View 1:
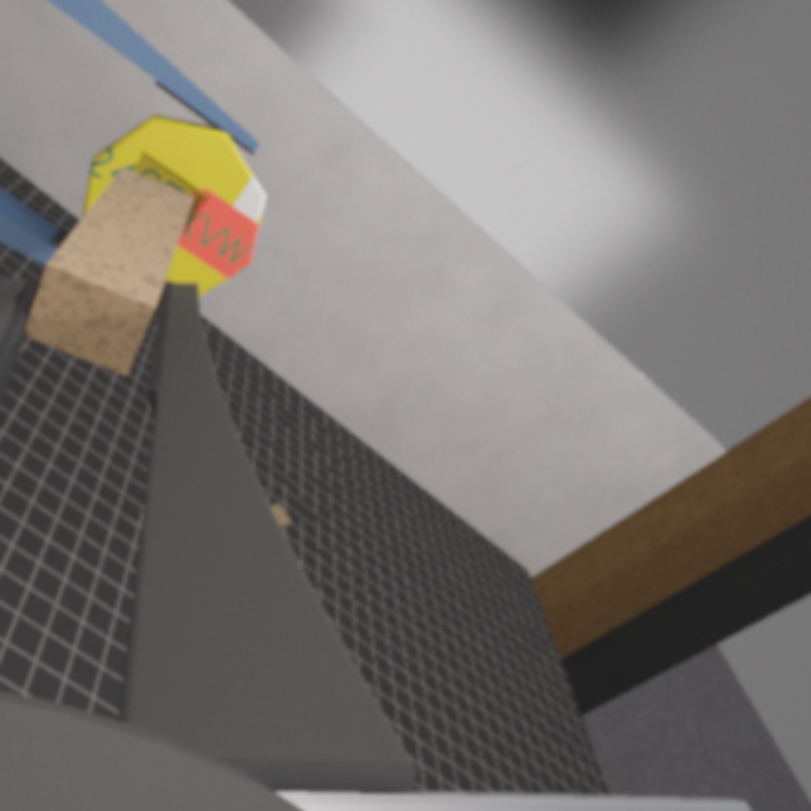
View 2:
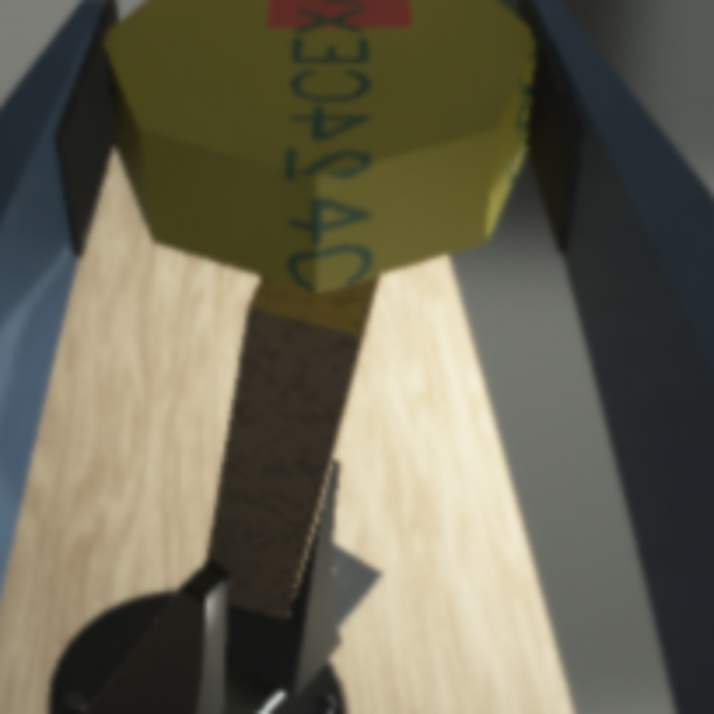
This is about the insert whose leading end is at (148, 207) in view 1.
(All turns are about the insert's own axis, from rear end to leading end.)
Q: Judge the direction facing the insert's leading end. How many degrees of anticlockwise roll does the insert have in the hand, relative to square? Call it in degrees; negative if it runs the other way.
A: 21
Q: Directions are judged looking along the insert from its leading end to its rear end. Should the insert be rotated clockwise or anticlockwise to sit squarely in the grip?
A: clockwise
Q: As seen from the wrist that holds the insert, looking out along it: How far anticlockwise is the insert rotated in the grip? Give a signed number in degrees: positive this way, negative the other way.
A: -21
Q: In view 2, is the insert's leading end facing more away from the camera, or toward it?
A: toward
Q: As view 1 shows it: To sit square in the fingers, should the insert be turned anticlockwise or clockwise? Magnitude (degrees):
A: anticlockwise, 21°
